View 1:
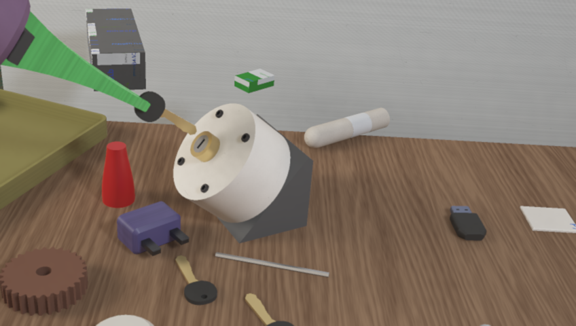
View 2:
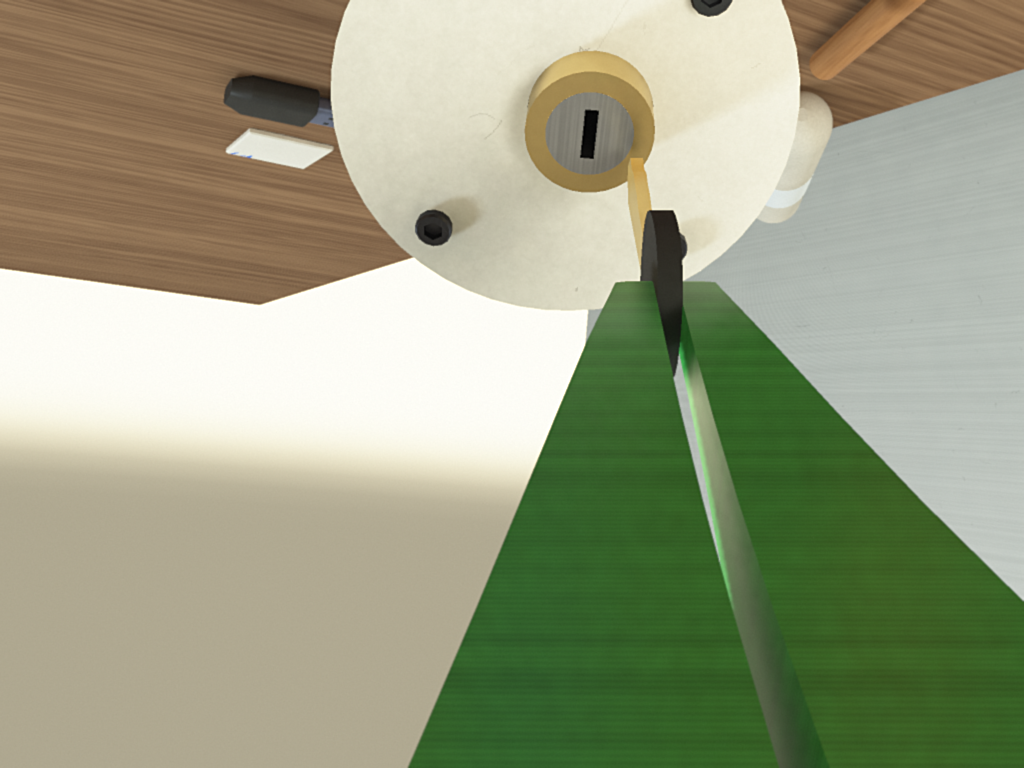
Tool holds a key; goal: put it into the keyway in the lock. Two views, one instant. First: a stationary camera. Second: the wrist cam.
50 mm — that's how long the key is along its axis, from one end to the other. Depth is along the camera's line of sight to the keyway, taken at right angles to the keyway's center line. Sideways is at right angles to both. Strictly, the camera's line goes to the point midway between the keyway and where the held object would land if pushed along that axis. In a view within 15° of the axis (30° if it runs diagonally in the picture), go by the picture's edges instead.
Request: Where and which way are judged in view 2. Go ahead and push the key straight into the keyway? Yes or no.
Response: No. Swing the key's rear end 3° left and 5° away from the camera, pivoting on its tip. Roll it 4° clockwise, as seen from its rear end. Move the key 7 mm left and 4 mm towards the camera. Then slide it straight in.
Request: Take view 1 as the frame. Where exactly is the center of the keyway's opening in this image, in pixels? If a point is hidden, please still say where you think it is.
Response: (201, 143)
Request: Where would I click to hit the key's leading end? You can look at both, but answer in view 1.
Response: (195, 132)
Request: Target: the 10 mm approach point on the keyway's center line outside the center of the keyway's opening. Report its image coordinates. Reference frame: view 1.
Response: (191, 136)
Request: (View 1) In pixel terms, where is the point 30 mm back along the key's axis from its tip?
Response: (161, 113)
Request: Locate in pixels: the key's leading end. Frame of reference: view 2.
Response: (634, 172)
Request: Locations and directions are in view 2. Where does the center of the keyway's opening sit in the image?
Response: (589, 134)
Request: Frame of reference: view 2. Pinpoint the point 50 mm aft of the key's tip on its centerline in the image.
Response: (667, 334)
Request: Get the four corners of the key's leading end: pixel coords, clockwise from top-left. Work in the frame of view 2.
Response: (628, 165), (640, 165), (639, 179), (627, 179)
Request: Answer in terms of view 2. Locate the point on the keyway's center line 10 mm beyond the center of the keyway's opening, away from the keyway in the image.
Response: (588, 163)
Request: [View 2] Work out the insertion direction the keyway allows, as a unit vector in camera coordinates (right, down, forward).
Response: [0.07, -0.62, 0.78]
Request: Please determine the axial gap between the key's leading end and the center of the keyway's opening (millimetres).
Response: 5 mm
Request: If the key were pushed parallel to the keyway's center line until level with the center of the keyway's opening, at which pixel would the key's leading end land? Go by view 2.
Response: (633, 159)
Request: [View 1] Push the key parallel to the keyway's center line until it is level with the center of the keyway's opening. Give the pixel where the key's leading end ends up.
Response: (199, 135)
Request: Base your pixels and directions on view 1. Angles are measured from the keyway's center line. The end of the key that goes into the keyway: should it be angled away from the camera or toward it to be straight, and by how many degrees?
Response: Away from the camera, 3°
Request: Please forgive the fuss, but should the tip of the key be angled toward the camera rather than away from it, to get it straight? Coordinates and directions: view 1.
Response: No
